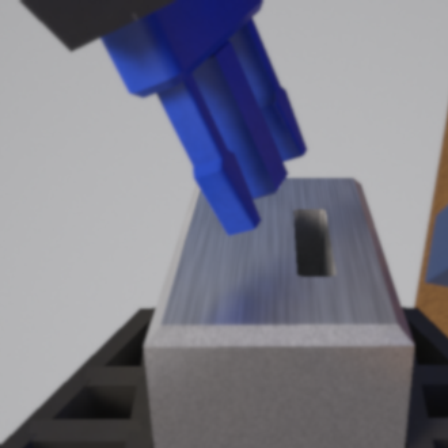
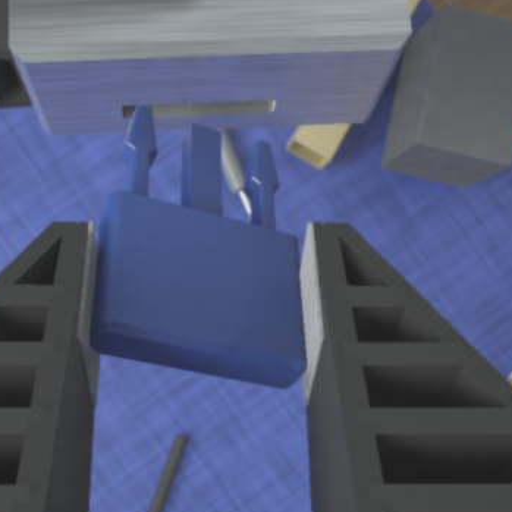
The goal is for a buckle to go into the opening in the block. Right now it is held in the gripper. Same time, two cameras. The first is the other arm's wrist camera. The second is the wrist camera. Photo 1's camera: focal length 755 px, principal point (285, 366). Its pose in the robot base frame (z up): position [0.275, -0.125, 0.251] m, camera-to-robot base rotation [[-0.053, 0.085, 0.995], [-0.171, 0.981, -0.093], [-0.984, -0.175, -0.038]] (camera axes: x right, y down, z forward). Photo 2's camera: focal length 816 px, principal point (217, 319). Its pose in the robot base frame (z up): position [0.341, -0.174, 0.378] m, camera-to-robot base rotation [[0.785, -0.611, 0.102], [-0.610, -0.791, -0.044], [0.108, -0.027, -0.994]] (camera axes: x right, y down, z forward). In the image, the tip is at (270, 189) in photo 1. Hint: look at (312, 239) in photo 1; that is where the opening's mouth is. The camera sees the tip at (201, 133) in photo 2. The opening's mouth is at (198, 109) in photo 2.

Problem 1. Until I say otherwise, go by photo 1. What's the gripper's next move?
Swing the buckle's tail end 23.1° right and 4.0° away from the camera, pivoting on its tip. Turn it 20.5° counterclockwise, as seen from its tail end. Move the buckle 6 mm right. Then slide it straight in.

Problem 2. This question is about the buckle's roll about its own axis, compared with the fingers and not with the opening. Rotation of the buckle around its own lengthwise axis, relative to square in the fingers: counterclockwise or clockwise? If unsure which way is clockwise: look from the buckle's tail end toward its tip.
Clockwise

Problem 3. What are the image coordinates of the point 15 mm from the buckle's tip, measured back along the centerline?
(219, 77)

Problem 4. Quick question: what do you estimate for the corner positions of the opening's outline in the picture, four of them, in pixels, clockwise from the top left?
(293, 209), (325, 209), (336, 276), (297, 276)

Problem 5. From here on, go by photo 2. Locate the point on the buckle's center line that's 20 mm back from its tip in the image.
(201, 232)

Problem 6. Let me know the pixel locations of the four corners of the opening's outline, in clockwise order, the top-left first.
(120, 105), (276, 99), (273, 112), (123, 118)

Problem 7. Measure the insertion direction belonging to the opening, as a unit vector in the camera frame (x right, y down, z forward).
[-0.06, -0.98, 0.19]

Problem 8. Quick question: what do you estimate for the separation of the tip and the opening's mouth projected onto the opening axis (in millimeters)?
7

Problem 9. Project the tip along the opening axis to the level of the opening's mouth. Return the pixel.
(199, 93)

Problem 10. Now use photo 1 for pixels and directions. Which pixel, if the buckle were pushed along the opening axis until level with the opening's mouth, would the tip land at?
(270, 239)
